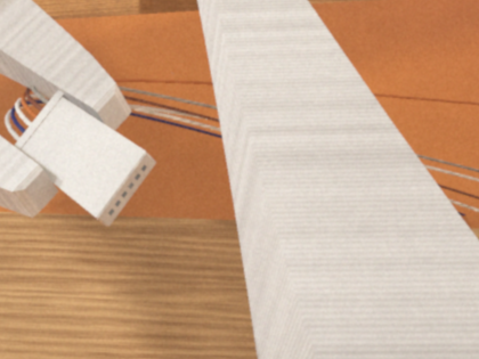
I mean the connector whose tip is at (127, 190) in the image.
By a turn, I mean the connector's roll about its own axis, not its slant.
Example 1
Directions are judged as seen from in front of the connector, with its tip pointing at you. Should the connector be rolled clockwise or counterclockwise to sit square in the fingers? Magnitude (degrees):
clockwise, 10°

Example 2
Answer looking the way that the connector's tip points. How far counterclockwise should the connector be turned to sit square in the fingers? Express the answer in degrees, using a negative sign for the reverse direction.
10

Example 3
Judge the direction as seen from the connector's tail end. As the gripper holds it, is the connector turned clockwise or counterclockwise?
clockwise

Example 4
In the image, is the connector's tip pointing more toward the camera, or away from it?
toward

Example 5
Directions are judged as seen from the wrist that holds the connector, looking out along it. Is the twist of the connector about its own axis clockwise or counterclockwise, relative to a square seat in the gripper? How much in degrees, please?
clockwise, 10°
